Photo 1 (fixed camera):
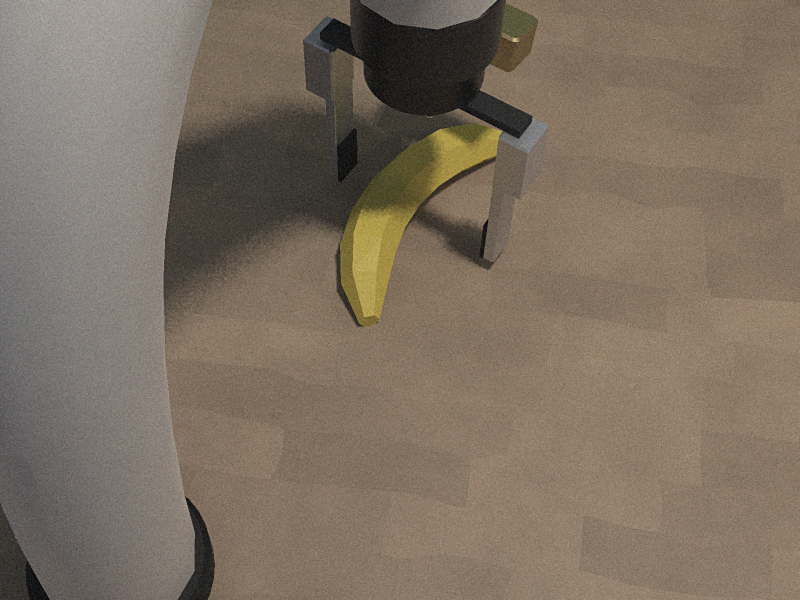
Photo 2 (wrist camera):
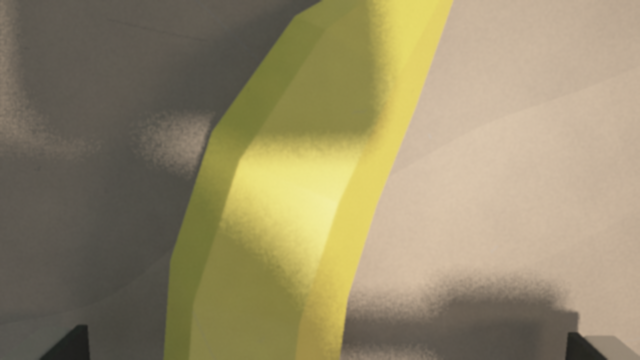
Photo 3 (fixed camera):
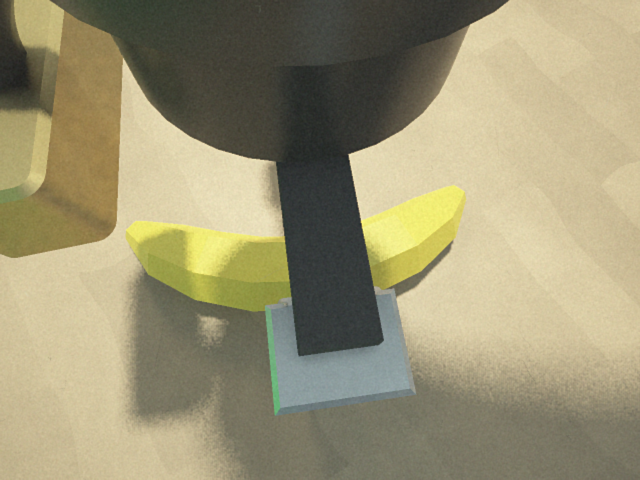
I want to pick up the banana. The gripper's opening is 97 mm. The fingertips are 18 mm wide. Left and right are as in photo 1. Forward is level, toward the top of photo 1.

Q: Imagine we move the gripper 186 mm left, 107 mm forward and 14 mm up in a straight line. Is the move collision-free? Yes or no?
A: No
